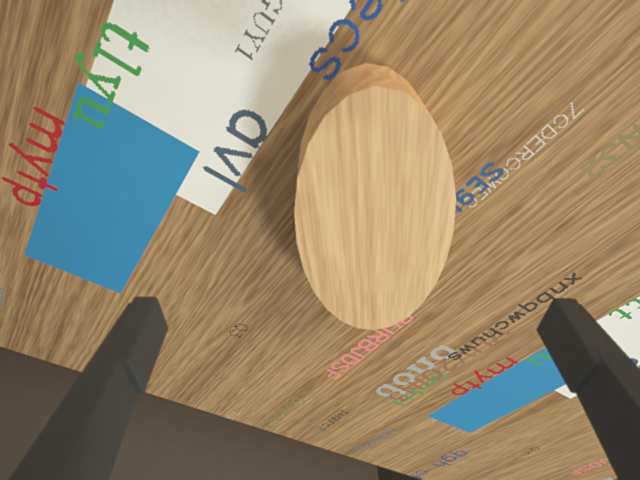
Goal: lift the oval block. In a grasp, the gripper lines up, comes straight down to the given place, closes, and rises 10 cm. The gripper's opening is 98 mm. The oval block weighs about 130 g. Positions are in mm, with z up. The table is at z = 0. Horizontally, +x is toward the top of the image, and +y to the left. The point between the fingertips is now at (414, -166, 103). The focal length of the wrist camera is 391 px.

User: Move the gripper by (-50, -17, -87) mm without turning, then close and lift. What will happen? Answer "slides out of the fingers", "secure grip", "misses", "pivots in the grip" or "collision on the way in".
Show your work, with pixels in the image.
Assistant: Open fingertips: (273, 247) and (464, 248)
Their height above the table: 16 mm
Way in: clear.
The fingers overlap it by 14 mm from their tips.
Width at the pads: 69 mm
Once gripped, the pads press on it about 5° from head-on.
Weight: about 130 g
Center of mass: (370, 217), 19 mm horizontally from the middle of where it's gripped
The pads can hold that.
Answer: secure grip

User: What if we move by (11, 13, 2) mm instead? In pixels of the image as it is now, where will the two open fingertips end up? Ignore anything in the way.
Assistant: (94, 290) and (509, 291)

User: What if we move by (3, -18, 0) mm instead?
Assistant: (231, 303) and (617, 305)
